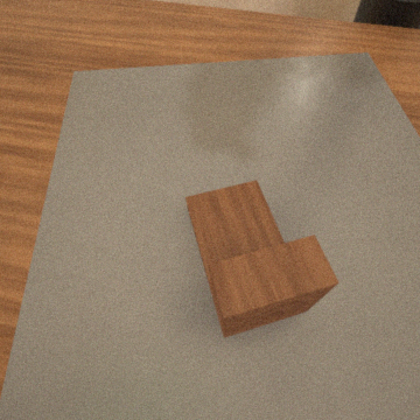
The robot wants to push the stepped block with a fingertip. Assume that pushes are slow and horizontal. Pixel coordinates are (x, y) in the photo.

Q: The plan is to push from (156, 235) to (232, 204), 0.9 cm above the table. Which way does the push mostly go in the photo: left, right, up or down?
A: right

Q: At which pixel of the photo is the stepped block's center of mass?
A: (251, 264)

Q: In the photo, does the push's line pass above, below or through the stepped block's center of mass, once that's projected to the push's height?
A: Above it

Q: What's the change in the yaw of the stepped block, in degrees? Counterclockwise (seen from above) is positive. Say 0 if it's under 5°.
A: -38
